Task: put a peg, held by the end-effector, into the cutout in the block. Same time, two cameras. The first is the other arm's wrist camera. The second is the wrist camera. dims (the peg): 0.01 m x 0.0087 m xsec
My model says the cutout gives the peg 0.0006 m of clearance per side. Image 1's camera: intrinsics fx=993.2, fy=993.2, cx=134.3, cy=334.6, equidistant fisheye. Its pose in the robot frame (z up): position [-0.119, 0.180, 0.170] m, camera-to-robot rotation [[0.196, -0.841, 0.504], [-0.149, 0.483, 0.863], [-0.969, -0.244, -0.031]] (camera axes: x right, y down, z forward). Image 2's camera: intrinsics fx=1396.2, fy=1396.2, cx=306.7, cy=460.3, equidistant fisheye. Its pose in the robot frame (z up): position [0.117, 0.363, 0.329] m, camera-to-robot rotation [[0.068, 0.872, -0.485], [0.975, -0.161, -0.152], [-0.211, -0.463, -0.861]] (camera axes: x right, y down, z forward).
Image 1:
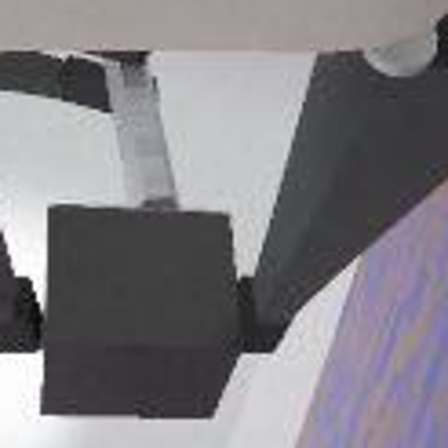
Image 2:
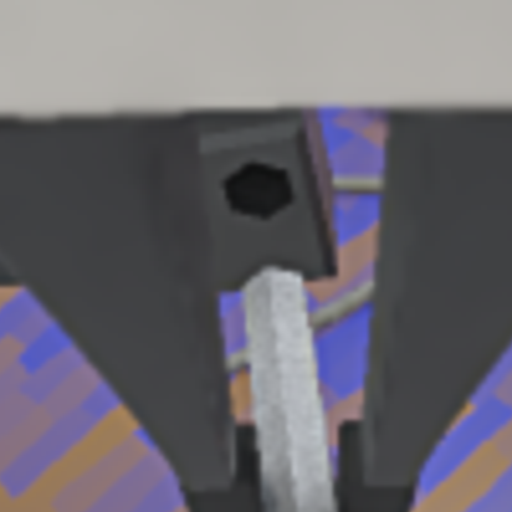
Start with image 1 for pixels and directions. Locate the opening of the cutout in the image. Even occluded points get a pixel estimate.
[100, 259]

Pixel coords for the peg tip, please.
[156, 214]

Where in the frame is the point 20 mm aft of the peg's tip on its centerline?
[141, 140]

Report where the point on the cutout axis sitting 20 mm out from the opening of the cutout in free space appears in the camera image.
[99, 174]

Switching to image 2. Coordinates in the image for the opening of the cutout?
[258, 190]

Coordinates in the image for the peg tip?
[274, 293]

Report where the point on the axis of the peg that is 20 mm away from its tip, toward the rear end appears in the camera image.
[285, 377]

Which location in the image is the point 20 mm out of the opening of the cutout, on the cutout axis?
[257, 278]

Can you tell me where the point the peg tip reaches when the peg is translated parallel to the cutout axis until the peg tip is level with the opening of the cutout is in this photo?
[274, 245]

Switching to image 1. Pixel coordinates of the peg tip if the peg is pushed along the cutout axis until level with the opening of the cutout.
[158, 262]

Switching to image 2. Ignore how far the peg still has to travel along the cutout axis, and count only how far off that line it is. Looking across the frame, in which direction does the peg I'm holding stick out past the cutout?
To the right.

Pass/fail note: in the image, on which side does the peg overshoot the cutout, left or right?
Right

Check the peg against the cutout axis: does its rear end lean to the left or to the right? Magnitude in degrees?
4° right

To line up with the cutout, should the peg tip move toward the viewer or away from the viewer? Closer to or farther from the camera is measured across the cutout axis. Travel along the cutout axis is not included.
toward

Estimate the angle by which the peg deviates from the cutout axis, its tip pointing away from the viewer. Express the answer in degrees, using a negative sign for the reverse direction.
6

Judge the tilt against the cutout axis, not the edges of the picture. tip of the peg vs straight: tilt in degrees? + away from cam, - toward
+6°
